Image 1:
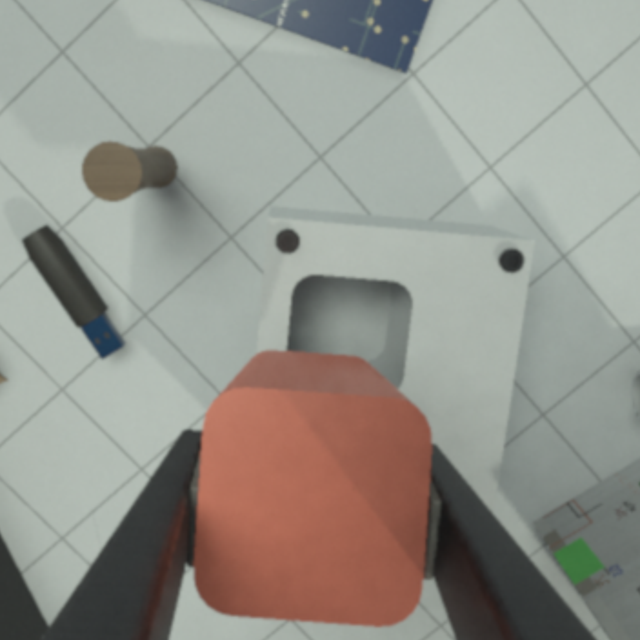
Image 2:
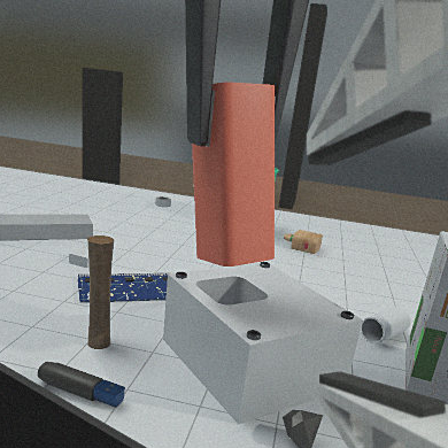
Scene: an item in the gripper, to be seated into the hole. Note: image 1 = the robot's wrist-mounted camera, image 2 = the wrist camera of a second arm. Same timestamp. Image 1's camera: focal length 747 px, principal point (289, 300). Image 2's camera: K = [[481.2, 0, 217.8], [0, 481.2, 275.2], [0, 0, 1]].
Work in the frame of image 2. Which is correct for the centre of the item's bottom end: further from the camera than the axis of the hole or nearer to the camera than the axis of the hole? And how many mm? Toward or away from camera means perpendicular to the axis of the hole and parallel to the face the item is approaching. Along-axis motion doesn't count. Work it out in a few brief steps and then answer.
Image 2: tip at (235, 257), hole at (231, 289)
Image 1: tip at (307, 416), hole at (348, 337)
Let g be the gap along the axis, d the offset away from image 2's camera, and s the offset to the right in image 2
s ≈ -0.2 mm
In image 2 it looks 15.4 mm out along the axis: 0.92 g + 0.4 d = 15.4
In image 1 it looks -15.2 mm across the axis (right is positive): 0.87 d + 0.49 s = -15.2
Solving: g = 24.3 mm, d = -17.4 mm
Final answer: Nearer, 17.4 mm
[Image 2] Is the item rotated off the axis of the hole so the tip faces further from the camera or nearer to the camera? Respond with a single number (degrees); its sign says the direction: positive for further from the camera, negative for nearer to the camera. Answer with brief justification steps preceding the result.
If it were straight, the item would be seen about 70° from end-on
It's seen about 78° from end-on
Its rear end leans 78 - 70 = 8° further from the camera, so its tip points nearer to the camera
Final answer: -8
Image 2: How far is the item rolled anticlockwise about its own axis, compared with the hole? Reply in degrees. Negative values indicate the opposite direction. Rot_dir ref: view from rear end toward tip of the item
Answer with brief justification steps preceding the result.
Across its tip, its midline runs from (208, 262) to (260, 253)
Matched to the hole, that would run from (208, 261) to (260, 253)
So it's rolled about 1° anticlockwise
Final answer: 1
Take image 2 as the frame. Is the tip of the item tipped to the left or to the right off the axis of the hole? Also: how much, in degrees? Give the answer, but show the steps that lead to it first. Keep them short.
Tip at (235, 257)
50 mm back along its center line: (232, 149)
If it were straight, that would be at (248, 151)
The difference has a component of 16.3 px to the left
At about 2.24 px/mm, that's 16.3 / 2.24 = 7.3 mm
Its rear end leans asin(7.3 / 50) = 8° that way, so its tip points to the right
Final answer: Right, 8°
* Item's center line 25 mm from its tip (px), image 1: (308, 436)
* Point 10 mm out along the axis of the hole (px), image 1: (351, 346)
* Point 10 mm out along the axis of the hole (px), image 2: (233, 272)
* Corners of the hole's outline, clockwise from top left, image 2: (191, 281), (239, 275), (272, 297), (221, 306)
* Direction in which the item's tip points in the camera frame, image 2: [0.03, 0.97, 0.24]
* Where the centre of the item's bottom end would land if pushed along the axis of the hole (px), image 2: (229, 303)
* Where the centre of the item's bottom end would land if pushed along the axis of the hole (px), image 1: (304, 385)
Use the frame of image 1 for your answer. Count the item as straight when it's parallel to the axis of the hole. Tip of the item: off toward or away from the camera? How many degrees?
Away, 11°
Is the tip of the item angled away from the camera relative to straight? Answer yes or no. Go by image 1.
yes
